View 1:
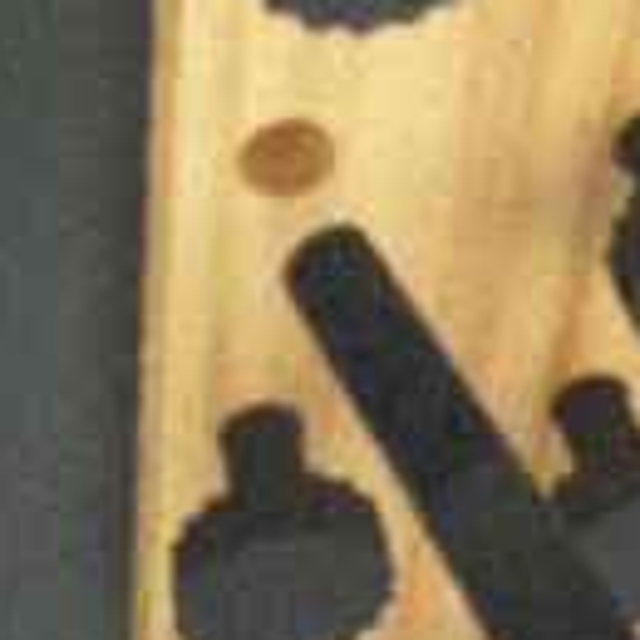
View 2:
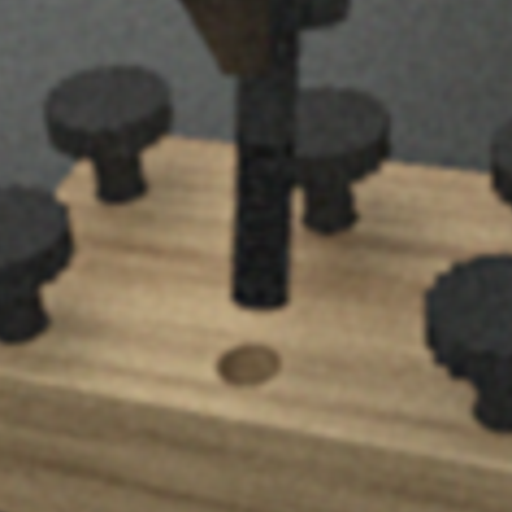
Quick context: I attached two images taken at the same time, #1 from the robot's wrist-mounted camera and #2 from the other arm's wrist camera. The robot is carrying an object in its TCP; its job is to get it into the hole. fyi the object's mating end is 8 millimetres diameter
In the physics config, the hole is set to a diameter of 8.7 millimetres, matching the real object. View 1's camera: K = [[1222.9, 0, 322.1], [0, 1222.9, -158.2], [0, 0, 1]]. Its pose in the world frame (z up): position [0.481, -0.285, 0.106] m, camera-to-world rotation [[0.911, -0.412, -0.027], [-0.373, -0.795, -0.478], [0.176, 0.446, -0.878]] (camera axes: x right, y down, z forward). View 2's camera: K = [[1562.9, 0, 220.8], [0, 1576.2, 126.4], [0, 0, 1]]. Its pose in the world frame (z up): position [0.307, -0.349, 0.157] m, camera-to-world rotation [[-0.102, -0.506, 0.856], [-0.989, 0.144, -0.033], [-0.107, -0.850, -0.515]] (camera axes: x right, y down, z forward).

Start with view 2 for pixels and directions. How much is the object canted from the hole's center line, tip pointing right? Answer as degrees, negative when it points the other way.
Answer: -8
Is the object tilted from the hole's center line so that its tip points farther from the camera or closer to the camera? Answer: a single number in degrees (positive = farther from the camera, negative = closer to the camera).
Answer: -15
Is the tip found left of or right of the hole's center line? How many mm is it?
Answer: Right, 2.4 mm
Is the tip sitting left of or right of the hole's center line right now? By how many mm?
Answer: Right, 2.4 mm
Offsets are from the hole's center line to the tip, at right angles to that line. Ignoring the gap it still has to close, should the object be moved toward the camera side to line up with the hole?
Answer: Yes
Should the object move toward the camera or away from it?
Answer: toward
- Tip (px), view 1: (324, 258)
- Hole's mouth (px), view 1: (287, 159)
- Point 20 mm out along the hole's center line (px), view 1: (330, 352)
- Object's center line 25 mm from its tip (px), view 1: (503, 544)
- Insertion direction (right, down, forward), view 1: [-0.18, -0.45, 0.88]
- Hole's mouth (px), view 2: (248, 365)
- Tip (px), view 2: (260, 301)
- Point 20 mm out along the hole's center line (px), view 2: (232, 238)
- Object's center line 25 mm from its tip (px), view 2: (266, 109)
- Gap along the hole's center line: 9.4 mm
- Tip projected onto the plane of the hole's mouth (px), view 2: (266, 359)
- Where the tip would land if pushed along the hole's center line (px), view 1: (304, 176)
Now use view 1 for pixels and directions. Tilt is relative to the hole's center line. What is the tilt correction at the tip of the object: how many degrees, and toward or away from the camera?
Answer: 6° away from the camera
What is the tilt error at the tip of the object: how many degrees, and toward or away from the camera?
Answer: 6° toward the camera
